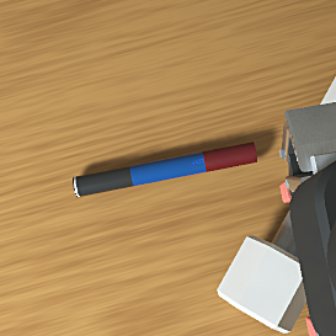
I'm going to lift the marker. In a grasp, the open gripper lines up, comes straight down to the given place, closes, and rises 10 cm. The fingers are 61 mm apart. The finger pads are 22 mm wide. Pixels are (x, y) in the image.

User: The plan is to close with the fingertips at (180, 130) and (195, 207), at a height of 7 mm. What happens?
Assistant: It's held firmly, and lifts cleanly.
